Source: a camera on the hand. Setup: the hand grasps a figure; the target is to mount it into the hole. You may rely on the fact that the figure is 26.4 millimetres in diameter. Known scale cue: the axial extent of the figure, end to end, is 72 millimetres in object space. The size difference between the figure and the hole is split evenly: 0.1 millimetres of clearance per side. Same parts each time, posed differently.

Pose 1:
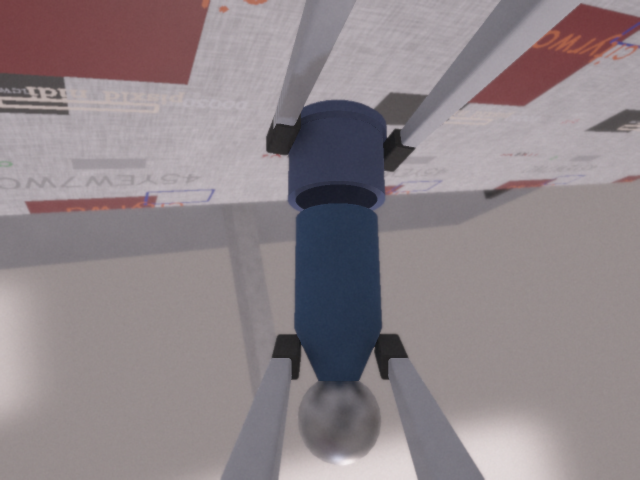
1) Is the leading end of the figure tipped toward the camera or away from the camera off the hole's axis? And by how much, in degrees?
0 degrees
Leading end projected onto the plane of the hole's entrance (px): (336, 201)

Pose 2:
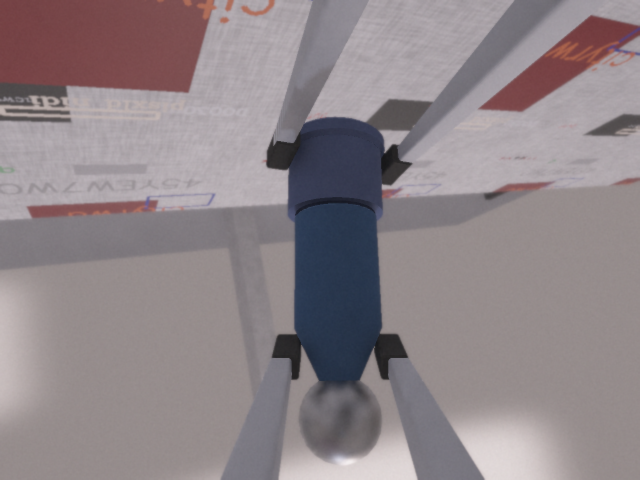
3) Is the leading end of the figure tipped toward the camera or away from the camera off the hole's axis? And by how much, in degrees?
1 degree away
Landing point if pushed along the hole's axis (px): (335, 211)

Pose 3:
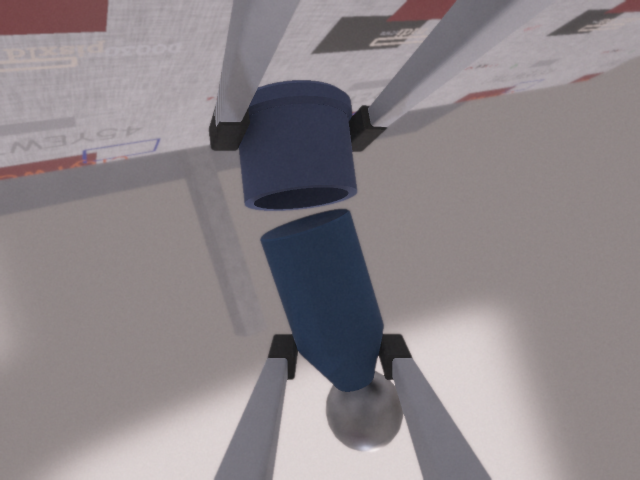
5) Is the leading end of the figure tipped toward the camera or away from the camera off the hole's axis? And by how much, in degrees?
17 degrees toward
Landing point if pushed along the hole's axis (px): (301, 199)
